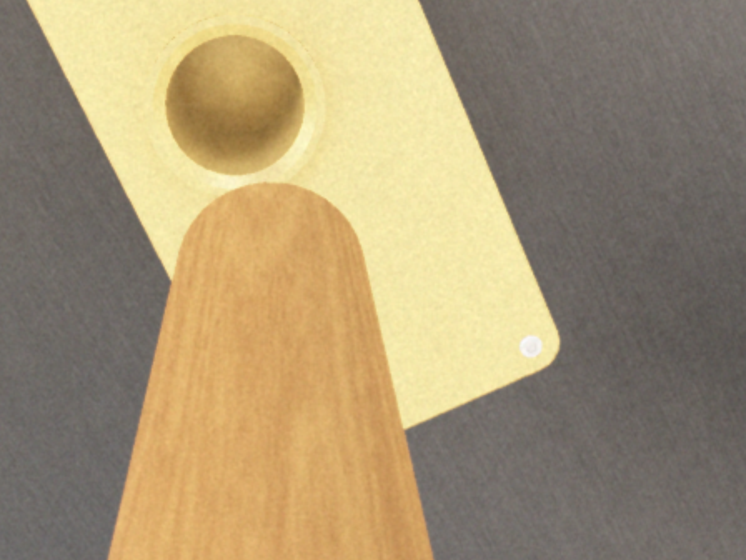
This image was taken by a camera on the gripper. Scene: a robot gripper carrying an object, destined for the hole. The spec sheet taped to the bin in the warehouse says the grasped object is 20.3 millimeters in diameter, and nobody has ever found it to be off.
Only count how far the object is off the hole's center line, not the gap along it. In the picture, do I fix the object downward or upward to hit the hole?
Fix it upward in the picture.
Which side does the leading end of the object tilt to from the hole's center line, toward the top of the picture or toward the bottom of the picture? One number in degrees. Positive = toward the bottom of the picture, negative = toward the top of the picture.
-3
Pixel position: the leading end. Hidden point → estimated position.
[270, 268]
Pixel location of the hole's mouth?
[235, 108]
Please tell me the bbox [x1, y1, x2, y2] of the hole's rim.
[164, 36, 305, 177]
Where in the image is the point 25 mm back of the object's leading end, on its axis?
[270, 354]
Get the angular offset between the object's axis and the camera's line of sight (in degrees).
18 degrees
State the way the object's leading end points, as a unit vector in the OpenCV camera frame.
[0.00, -0.35, 0.94]
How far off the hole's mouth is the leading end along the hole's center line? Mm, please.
Hard to tell when looking along the axis: probably 79 to 102 mm. A look from the side would settle it.
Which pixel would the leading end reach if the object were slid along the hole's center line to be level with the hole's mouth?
[258, 143]
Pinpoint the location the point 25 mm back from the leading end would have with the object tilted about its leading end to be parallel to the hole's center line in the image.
[277, 339]
